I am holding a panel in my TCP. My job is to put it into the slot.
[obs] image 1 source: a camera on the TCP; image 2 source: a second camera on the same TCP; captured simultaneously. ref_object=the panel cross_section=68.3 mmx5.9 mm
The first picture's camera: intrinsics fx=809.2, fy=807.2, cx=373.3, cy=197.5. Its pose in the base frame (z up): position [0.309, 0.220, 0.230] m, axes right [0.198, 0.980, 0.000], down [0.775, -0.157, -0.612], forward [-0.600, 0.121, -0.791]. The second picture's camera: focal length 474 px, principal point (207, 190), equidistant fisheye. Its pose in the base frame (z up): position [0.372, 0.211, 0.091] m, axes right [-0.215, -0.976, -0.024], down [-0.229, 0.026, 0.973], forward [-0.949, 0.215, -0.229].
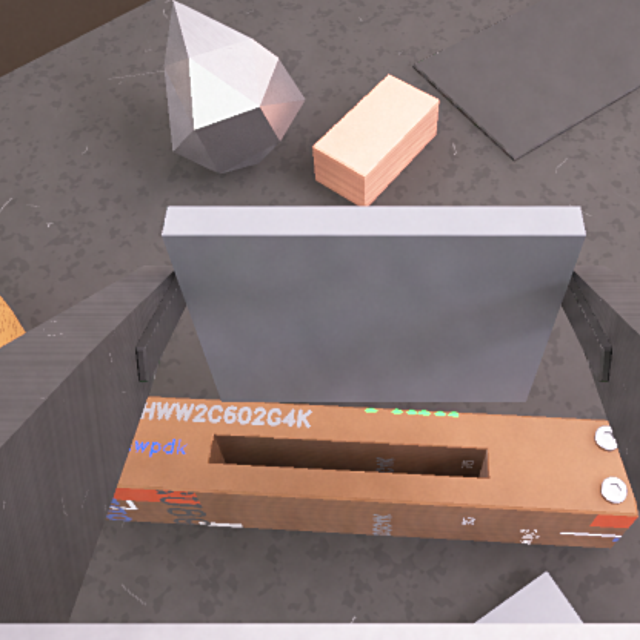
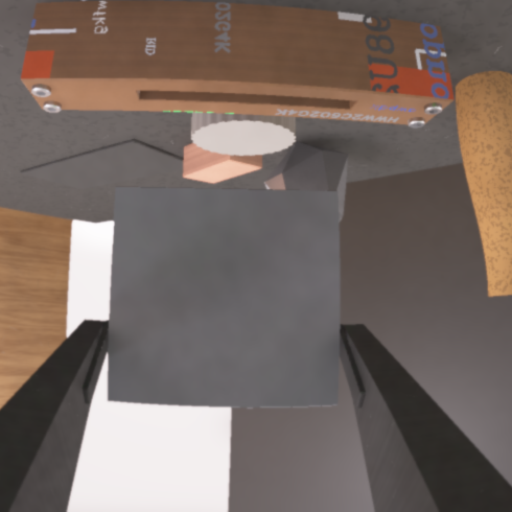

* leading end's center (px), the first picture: (373, 390)
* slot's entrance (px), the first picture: (348, 455)
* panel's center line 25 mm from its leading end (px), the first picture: (373, 337)
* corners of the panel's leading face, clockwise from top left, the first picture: (224, 378), (522, 378), (525, 402), (221, 402)
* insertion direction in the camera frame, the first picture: [0.00, 0.61, 0.79]
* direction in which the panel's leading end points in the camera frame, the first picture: [0.00, 0.61, 0.79]
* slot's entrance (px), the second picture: (248, 99)
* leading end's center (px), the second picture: (227, 190)
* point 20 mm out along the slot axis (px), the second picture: (248, 159)
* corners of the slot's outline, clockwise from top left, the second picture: (136, 90), (357, 101), (350, 110), (139, 100)
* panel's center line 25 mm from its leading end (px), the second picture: (225, 272)
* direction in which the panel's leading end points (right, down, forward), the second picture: [0.02, -0.97, 0.23]
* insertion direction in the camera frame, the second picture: [0.02, -0.97, 0.23]
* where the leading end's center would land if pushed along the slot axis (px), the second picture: (228, 104)
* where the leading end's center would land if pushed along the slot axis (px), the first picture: (373, 437)
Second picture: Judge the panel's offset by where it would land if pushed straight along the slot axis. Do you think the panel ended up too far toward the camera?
No
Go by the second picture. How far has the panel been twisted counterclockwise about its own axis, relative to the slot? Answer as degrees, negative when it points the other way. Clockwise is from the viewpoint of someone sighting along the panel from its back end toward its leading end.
3.1
